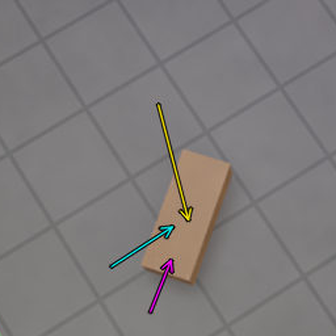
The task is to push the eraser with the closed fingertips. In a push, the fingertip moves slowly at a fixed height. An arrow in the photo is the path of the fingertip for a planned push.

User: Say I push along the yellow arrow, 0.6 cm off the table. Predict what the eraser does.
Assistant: It slides, and turns clockwise by about 30° (seen from above).
